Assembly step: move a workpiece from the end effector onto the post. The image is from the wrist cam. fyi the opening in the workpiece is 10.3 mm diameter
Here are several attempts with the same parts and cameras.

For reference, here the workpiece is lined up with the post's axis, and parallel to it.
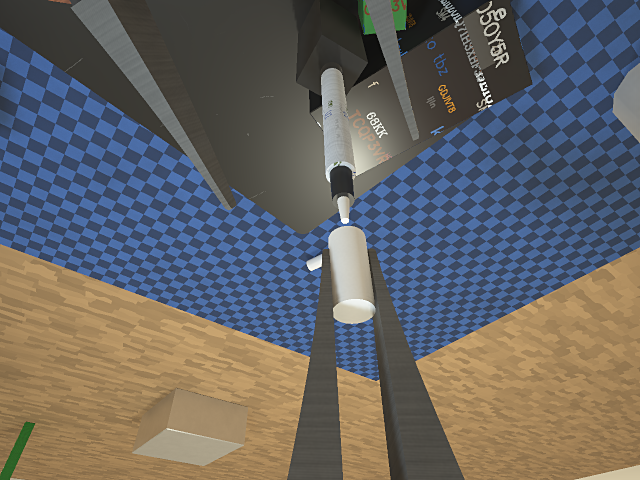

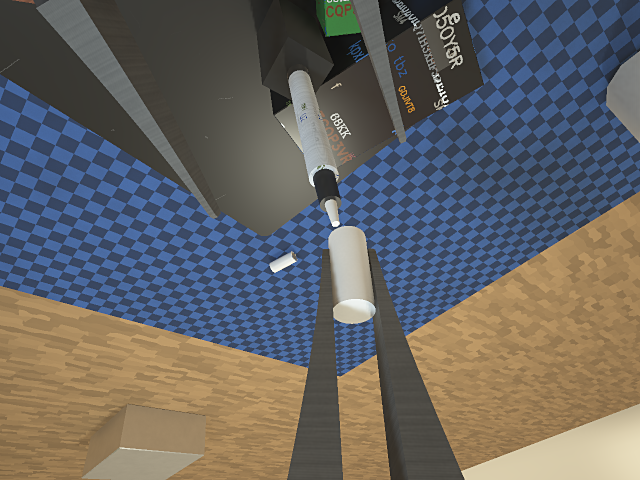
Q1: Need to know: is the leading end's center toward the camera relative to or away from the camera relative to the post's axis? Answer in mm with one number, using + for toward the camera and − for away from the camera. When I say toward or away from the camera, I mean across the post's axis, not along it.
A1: 1

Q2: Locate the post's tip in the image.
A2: (335, 223)

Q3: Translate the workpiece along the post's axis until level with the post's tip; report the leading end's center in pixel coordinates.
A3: (341, 219)

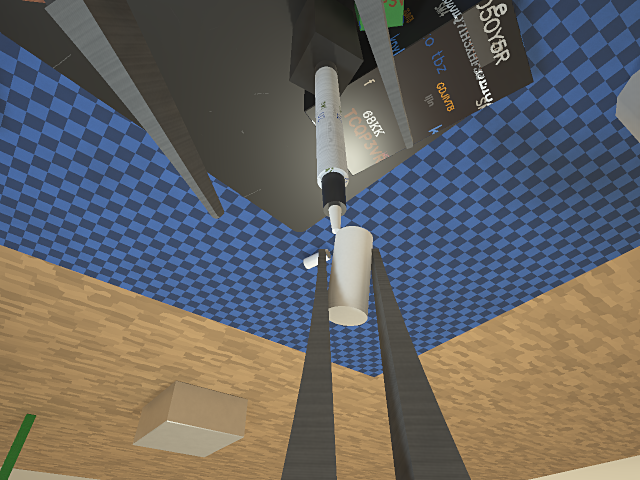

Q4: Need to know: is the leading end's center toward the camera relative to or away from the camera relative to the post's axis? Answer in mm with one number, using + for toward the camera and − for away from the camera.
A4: -1

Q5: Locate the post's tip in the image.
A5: (336, 231)

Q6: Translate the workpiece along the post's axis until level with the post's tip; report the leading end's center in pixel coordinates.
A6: (353, 232)

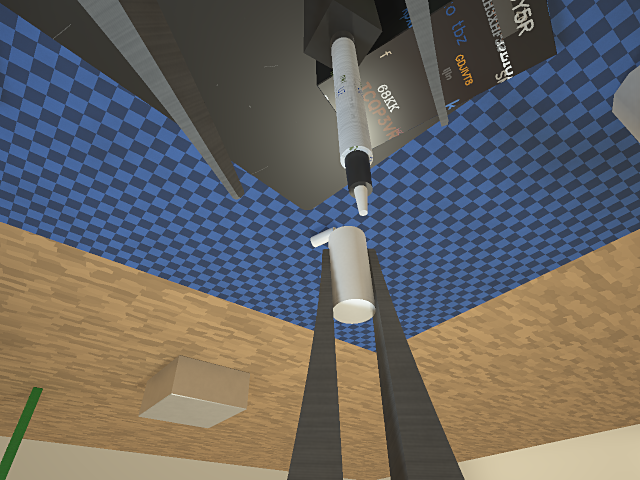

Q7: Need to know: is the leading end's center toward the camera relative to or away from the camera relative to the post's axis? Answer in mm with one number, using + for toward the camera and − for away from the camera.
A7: -8

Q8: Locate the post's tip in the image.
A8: (363, 212)

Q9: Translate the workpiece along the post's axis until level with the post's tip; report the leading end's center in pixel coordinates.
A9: (346, 230)

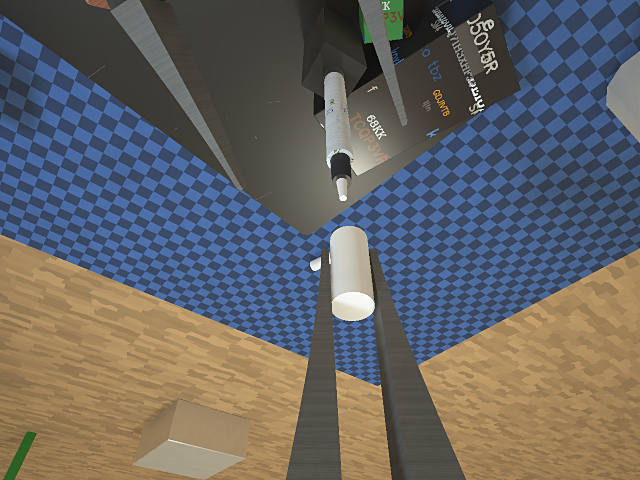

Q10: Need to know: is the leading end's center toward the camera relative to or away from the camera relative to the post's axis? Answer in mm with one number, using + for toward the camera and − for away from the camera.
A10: 5

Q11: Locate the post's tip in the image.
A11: (343, 198)

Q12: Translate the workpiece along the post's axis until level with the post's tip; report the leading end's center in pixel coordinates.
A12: (344, 188)

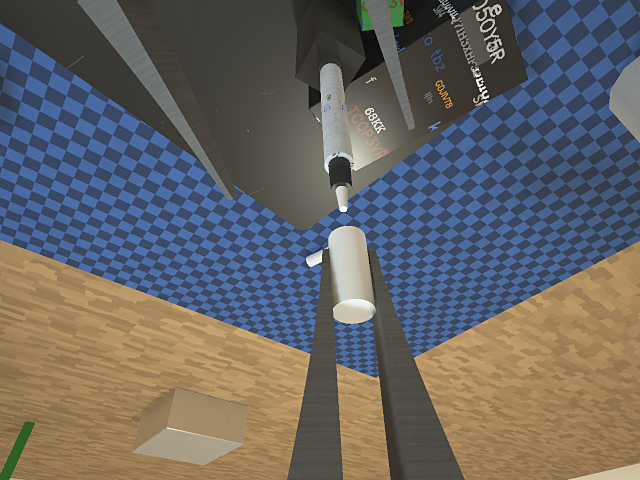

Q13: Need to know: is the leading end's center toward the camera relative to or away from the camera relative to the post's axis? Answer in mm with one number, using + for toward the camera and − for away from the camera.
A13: 0

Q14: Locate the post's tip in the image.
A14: (343, 209)

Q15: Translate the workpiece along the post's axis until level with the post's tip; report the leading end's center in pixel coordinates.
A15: (344, 209)

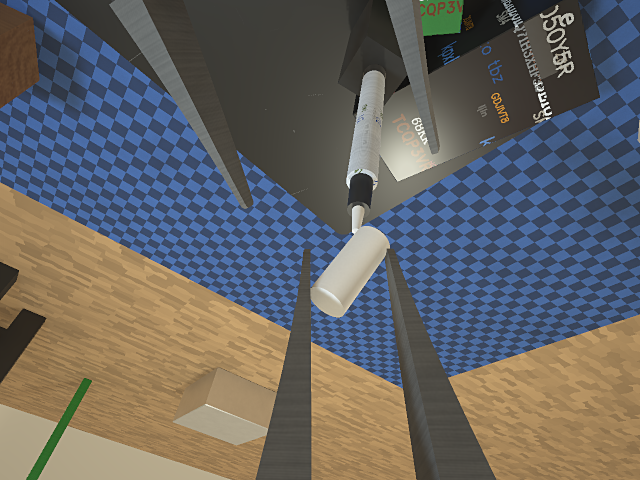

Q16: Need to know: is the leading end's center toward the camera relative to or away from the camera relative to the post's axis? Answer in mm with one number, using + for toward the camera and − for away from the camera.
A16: 0

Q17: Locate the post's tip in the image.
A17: (355, 231)

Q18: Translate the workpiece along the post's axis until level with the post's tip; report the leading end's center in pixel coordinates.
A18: (373, 233)

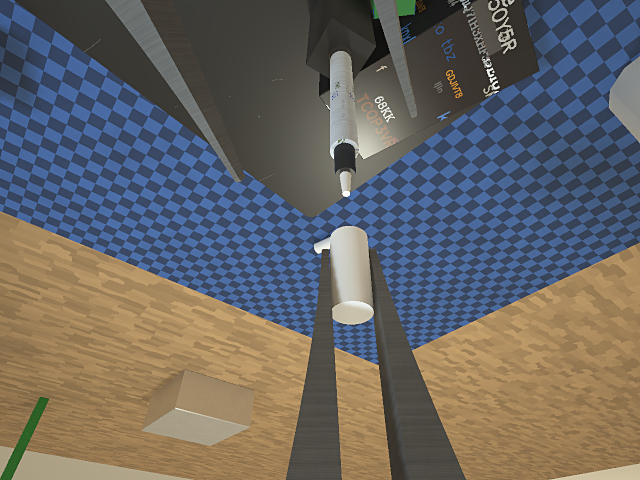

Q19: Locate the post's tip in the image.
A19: (346, 193)

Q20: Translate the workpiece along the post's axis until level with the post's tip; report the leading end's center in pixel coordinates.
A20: (346, 193)
